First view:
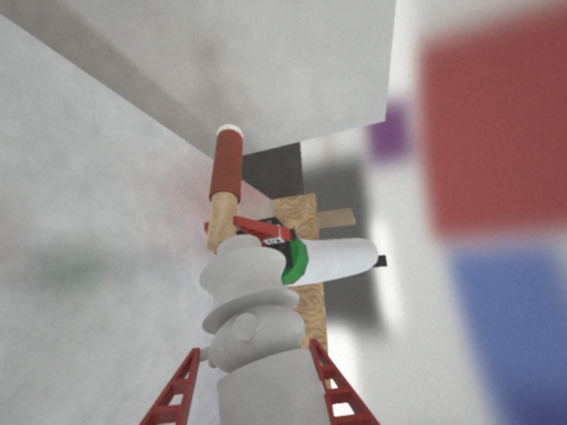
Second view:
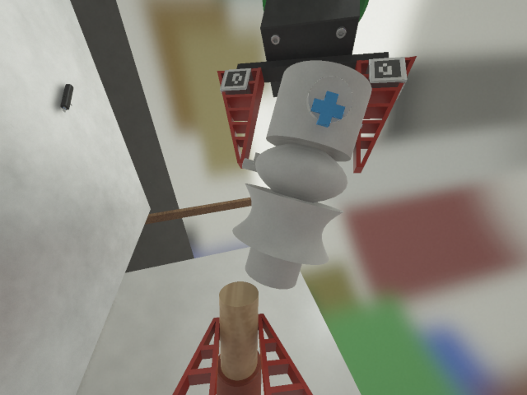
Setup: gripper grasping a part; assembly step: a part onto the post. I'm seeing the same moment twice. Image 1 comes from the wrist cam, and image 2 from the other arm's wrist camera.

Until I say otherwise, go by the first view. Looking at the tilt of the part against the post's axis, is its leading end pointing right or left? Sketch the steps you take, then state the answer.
Leading end at [239, 248]
50 mm back along its center line: [256, 326]
If it were straight, that would be at [236, 334]
The difference has a component of 18.6 px right
At about 1.94 px/mm, that's 18.6 / 1.94 = 9.6 mm
Its tail end leans asin(9.6 / 50) = 11° that way, so its leading end points left
So: left

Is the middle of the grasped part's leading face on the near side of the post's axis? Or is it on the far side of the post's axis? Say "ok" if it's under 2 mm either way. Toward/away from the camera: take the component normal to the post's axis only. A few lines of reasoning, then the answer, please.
The first view: leading end at [239, 248], post at [220, 247]
The second view: leading end at [270, 274], post at [239, 293]
Let g be the gap along the axis, d the offset away from the first view's camera, and s the offset to the right in the first view
s ≈ 12.3 mm
In the first view it looks -0.1 mm out along the axis: 0.9 g + 0.43 d - 0.02 s = -0.1
In the second view it looks 8.4 mm out along the axis: 0.81 g - 0.52 d - 0.27 s = 8.4
Solving: g = 6.3 mm, d = -12.8 mm
So: near side

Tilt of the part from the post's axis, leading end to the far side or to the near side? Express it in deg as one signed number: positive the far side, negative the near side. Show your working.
If it were straight, the part would be seen about 65° from end-on
It's seen about 55° from end-on
Its tail end leans 65 - 55 = 10° to the near side, so its leading end points to the far side
So: 10

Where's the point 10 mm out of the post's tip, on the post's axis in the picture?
[219, 261]

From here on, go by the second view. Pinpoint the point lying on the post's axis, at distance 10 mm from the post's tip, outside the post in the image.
[239, 275]

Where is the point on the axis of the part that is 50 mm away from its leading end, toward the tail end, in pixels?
[296, 184]

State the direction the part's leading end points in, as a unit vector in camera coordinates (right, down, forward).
[-0.27, 0.96, 0.09]

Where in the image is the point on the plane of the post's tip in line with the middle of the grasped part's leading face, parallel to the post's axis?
[270, 284]

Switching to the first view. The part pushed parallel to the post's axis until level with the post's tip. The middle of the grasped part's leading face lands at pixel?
[239, 239]

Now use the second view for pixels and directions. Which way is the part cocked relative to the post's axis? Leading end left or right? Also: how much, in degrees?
left, 14°

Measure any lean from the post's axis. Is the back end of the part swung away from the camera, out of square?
Yes

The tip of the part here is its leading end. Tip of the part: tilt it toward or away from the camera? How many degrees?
Away, 6°
